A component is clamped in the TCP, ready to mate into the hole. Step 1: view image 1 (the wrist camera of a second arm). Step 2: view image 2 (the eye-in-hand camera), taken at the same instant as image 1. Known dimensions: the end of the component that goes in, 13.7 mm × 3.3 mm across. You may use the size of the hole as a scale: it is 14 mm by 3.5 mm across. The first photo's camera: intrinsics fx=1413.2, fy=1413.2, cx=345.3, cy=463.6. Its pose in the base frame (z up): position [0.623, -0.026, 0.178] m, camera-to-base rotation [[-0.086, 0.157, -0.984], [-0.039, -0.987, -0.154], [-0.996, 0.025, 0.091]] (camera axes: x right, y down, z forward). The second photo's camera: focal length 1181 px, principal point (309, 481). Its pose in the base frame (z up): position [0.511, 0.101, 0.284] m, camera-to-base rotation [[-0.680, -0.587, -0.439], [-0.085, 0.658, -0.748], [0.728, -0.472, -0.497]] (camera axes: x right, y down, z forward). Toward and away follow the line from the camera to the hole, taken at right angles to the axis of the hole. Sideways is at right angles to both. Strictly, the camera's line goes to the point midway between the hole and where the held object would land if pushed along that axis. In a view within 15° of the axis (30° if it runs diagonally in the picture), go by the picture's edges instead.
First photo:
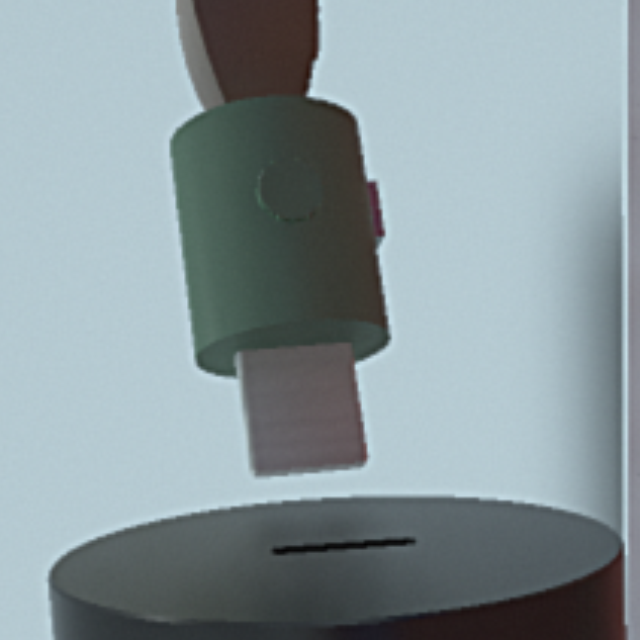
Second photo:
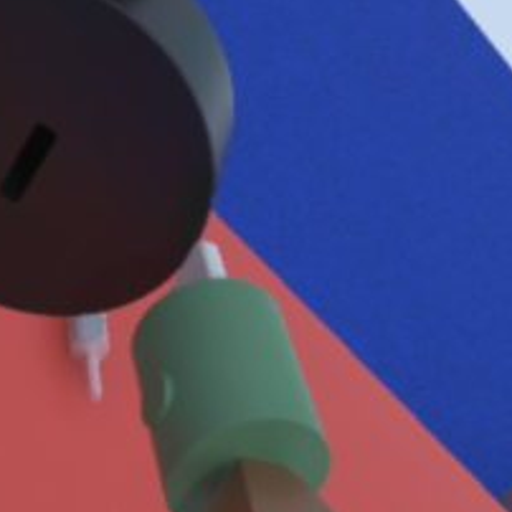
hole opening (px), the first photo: (344, 546)
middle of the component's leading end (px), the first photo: (309, 470)
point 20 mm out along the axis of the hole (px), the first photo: (333, 336)
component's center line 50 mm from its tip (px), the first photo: (255, 73)
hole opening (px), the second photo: (27, 163)
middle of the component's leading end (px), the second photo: (188, 274)
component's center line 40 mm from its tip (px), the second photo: (246, 472)
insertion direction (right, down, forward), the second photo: [0.08, -0.65, 0.75]
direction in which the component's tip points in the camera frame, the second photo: [-0.25, -0.75, 0.61]
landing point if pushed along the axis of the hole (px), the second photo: (191, 264)
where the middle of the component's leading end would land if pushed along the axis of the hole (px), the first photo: (311, 497)
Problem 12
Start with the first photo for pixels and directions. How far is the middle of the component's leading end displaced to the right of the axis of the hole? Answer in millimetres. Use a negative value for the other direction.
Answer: -3.2
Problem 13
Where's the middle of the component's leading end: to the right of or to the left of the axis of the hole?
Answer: left
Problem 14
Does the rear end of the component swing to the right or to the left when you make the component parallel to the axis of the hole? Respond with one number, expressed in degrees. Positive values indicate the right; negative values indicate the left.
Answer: 5
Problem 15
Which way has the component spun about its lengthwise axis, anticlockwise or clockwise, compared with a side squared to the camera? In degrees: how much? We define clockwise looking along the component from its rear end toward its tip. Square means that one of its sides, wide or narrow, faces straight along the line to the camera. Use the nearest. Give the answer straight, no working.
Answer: anticlockwise, 11°
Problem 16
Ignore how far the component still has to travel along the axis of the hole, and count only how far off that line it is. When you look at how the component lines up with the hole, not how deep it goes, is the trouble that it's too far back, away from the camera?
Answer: Yes
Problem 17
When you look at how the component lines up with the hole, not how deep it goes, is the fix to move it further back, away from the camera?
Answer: No
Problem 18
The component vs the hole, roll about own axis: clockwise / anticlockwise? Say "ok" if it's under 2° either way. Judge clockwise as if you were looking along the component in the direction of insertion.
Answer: anticlockwise
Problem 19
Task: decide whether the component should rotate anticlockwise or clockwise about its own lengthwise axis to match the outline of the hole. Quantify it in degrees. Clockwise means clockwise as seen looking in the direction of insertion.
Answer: clockwise, 6°
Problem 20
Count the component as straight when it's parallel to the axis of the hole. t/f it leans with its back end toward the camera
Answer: false
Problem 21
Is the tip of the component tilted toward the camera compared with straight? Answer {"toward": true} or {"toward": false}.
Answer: {"toward": true}
